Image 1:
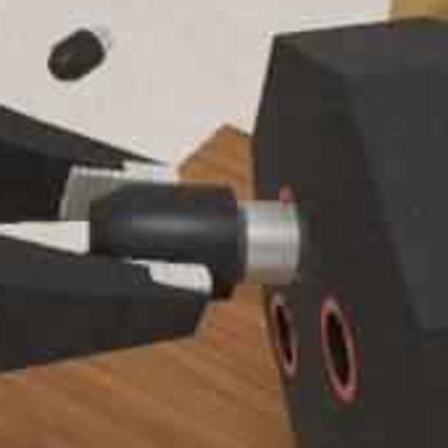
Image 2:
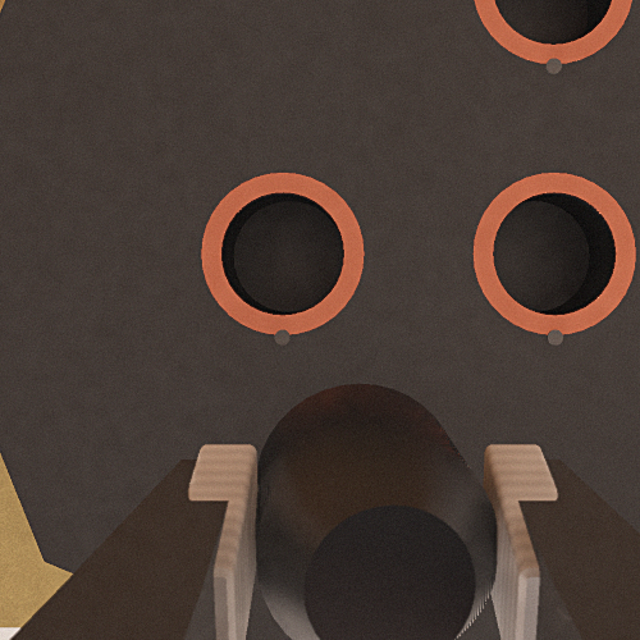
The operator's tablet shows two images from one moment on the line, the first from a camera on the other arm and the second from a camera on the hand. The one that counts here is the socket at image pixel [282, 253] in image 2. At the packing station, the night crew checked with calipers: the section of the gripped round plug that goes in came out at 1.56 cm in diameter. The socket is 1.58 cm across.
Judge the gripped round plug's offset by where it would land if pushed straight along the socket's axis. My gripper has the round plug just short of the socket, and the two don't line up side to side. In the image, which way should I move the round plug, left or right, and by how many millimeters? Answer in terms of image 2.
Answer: Left, 8.1 mm
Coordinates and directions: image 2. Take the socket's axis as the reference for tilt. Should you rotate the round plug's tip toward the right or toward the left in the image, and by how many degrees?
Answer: Toward the right, 5°
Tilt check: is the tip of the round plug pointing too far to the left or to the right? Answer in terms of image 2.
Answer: left
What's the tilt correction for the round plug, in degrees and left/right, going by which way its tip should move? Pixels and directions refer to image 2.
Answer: 5° right
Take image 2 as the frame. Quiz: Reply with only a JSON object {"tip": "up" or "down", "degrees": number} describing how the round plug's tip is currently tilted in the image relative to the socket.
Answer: {"tip": "up", "degrees": 8}
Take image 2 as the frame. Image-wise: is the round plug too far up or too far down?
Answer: Too far down
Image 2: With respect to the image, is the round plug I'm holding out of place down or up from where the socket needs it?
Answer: down
